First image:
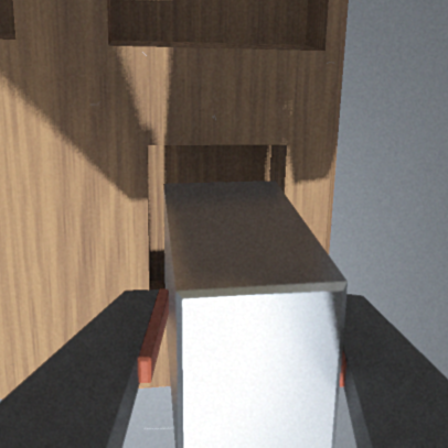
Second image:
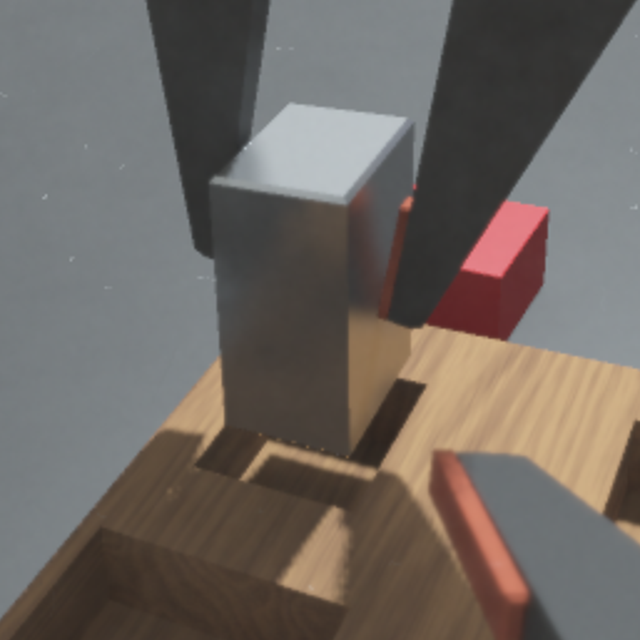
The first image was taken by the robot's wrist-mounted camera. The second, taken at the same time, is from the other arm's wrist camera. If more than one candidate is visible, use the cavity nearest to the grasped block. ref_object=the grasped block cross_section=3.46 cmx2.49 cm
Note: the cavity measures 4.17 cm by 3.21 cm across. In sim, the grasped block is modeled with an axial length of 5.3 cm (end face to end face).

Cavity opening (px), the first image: (216, 230)
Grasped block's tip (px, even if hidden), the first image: (219, 252)
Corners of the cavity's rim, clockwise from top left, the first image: (146, 145), (287, 144), (278, 305), (149, 312)
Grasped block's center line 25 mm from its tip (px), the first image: (234, 303)
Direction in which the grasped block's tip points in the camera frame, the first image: [-0.18, -0.29, 0.94]
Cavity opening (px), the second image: (314, 424)
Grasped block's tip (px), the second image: (320, 393)
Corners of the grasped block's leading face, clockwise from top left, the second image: (297, 337), (404, 360), (346, 456), (231, 426)
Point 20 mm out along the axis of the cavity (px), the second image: (311, 338)
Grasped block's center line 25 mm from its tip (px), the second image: (317, 283)
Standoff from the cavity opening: 5.1 mm
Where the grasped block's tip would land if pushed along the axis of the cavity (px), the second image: (320, 414)
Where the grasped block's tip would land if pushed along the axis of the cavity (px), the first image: (216, 243)
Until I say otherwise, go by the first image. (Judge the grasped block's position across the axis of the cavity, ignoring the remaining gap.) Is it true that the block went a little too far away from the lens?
Yes
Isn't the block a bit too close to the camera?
No
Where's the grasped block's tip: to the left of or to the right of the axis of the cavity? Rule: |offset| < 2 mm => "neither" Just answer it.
neither
